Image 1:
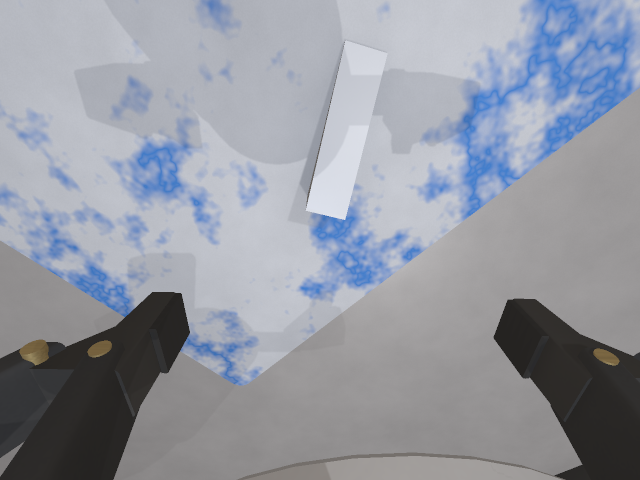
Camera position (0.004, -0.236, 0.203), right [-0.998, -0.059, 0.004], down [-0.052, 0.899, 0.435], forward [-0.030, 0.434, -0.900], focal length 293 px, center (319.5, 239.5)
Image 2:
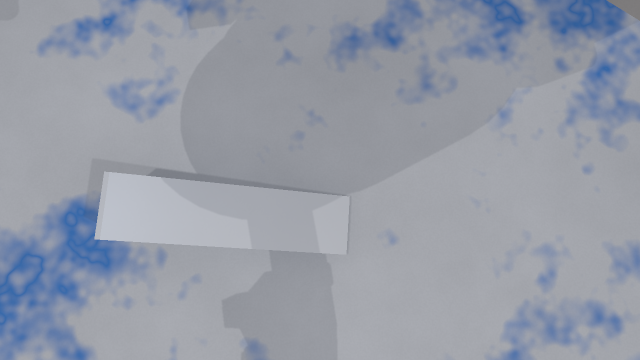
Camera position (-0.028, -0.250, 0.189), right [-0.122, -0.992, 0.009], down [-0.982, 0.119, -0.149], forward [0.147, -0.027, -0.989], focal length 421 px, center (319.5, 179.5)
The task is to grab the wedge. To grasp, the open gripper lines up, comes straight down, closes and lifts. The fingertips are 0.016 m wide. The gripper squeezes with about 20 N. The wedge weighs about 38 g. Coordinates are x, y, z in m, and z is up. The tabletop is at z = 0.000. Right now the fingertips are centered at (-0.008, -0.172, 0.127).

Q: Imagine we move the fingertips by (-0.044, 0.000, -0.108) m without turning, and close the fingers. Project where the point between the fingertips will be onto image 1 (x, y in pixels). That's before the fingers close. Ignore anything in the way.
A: (398, 209)

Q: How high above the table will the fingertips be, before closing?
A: 0.019 m

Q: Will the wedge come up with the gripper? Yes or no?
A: No
